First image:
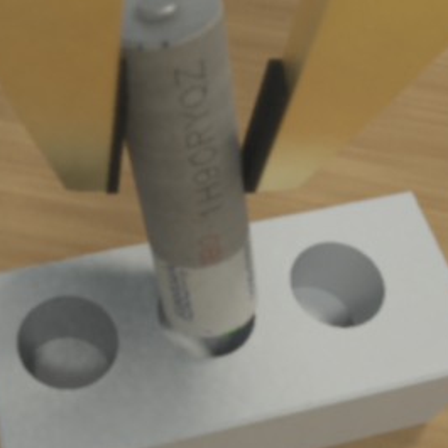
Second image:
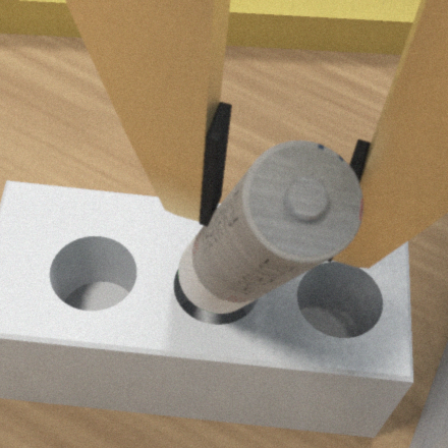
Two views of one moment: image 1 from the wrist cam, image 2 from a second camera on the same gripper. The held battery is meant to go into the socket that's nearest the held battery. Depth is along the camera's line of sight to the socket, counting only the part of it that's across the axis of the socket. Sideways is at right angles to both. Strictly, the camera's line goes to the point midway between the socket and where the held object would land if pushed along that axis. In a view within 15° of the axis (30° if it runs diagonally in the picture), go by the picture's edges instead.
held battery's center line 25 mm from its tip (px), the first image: (188, 177)
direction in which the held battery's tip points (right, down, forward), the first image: [0.18, 0.71, 0.68]
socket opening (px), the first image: (206, 311)
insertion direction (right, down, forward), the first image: [-0.06, 0.50, 0.86]
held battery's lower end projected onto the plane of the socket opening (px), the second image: (217, 284)
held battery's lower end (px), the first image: (210, 301)

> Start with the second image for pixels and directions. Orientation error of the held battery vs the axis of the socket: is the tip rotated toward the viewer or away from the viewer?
away

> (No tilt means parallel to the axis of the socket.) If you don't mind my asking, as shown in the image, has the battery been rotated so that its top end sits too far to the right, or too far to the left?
Its top end sits 9.9° too far to the right.

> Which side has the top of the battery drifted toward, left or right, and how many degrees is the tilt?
Right, 9.9°
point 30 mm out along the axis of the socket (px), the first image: (241, 212)
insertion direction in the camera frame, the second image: [-0.06, 0.50, 0.86]
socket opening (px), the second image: (216, 285)
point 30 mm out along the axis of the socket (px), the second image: (229, 184)
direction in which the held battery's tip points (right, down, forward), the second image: [-0.19, 0.16, 0.97]
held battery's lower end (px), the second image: (218, 272)

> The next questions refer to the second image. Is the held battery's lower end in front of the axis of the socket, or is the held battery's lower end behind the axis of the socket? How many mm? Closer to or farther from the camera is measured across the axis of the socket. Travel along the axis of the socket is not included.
0 mm
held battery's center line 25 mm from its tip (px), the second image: (252, 244)
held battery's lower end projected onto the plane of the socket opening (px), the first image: (206, 312)
